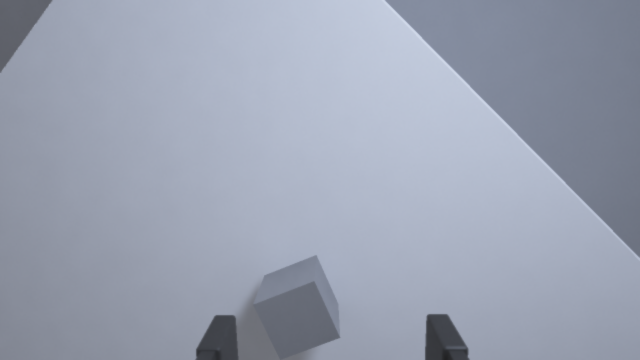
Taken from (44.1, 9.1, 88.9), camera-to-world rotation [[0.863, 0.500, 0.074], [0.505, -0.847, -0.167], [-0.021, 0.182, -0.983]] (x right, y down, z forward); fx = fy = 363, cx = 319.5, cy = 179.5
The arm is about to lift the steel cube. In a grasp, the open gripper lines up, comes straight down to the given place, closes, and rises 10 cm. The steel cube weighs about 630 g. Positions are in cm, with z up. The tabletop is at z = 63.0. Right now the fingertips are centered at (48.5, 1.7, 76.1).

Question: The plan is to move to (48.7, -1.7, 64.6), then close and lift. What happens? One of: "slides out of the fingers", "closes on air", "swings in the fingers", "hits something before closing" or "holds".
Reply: holds
